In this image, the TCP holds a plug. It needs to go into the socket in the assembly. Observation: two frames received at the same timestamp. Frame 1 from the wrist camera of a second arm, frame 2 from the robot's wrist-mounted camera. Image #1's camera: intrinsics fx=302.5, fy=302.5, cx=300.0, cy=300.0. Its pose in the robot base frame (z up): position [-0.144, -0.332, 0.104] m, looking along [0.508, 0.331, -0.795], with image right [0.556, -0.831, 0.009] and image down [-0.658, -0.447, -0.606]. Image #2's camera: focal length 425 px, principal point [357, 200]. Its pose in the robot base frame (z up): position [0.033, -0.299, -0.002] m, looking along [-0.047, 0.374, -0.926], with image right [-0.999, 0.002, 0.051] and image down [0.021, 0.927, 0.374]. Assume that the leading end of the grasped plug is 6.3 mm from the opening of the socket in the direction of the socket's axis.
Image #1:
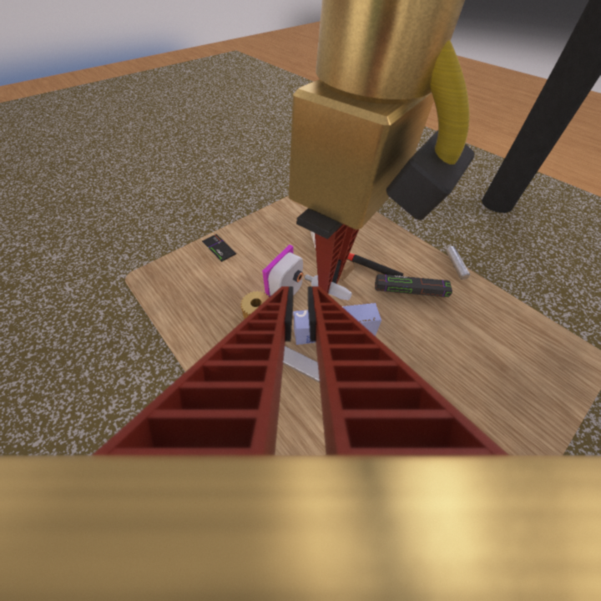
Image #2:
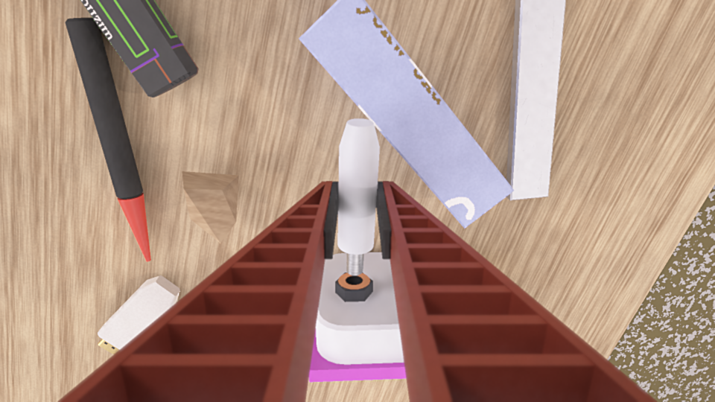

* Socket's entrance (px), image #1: [300, 277]
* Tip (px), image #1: [305, 276]
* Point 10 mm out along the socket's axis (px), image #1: [308, 281]
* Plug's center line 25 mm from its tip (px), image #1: [326, 286]
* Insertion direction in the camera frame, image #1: [-0.83, -0.45, 0.33]
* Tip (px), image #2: [354, 272]
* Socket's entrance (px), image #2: [354, 280]
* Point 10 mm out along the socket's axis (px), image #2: [354, 254]
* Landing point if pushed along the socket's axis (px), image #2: [354, 288]
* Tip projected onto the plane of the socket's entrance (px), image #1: [300, 273]
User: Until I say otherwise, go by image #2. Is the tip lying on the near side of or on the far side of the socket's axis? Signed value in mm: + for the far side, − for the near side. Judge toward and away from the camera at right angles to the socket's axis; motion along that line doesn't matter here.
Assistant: -5.1
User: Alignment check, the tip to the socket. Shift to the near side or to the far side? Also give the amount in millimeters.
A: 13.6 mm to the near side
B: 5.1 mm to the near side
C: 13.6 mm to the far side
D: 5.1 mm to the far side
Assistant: D
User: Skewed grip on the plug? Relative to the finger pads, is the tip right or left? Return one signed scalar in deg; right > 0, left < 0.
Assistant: -2
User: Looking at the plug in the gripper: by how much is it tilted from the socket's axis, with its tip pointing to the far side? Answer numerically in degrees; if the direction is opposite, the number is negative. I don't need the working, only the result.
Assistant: 6
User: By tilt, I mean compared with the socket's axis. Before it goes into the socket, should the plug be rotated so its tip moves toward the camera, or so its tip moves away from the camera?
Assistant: It should be rotated so its tip moves toward the camera.
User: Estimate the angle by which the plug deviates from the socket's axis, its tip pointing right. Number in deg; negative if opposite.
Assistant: -2
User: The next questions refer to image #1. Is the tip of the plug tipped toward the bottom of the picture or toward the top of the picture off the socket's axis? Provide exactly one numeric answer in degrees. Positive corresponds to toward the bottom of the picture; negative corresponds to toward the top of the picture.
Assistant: 2
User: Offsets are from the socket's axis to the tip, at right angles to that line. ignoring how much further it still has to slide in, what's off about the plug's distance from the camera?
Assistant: it's too close
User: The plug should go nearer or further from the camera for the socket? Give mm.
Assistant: Further, 4.0 mm.
